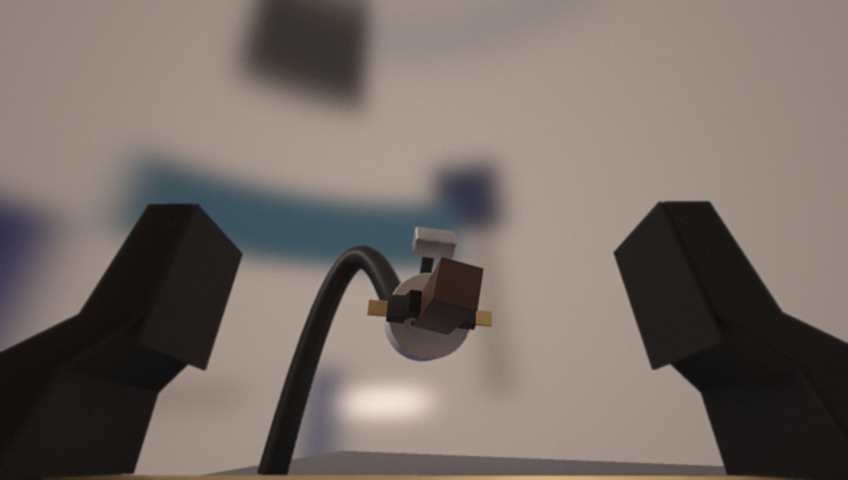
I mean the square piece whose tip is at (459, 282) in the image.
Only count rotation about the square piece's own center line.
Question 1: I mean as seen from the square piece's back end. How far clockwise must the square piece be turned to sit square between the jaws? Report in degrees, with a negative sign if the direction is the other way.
10
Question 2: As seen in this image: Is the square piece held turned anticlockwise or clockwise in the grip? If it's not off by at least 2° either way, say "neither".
clockwise
